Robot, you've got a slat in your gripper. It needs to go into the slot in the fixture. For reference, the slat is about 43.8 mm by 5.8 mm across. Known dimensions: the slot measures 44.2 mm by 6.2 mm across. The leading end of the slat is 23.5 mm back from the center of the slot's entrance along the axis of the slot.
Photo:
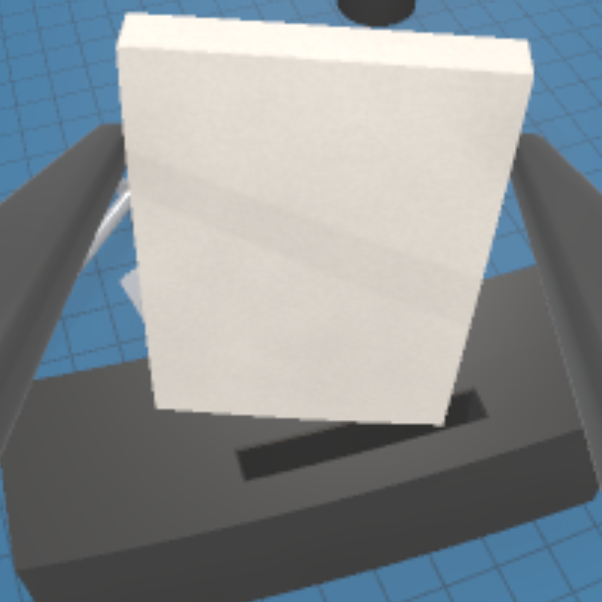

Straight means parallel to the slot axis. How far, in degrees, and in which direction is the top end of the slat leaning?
3° to the right
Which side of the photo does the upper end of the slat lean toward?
The right.
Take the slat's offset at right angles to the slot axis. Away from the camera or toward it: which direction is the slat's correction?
Away from the camera.
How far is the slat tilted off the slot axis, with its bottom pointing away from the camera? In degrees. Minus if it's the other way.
0
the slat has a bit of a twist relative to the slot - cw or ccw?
cw
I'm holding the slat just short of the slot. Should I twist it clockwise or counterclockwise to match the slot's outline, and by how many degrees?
Counterclockwise, 18 degrees.
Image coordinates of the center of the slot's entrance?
(363, 434)
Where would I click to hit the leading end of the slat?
(300, 403)
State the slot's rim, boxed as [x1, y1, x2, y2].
[237, 389, 485, 479]
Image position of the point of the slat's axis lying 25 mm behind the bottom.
(306, 306)
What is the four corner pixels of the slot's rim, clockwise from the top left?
(237, 449), (473, 389), (485, 416), (245, 479)
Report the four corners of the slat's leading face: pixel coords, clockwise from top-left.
(160, 377), (440, 394), (442, 425), (155, 409)
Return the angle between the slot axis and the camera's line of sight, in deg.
31
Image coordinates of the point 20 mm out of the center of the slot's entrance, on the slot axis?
(366, 372)
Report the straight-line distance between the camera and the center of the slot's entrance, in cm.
18.8 cm
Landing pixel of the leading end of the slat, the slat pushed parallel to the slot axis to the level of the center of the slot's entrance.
(303, 475)
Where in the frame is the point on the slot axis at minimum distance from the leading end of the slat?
(367, 359)
